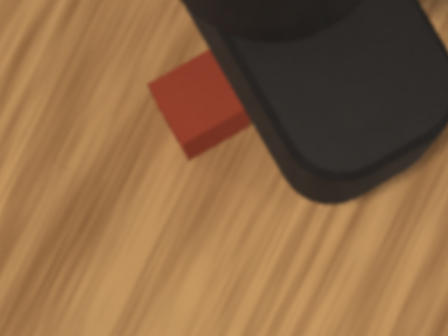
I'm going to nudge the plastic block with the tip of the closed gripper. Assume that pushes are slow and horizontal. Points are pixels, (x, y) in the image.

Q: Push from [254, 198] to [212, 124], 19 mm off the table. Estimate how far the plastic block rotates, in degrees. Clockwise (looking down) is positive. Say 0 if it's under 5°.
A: 0
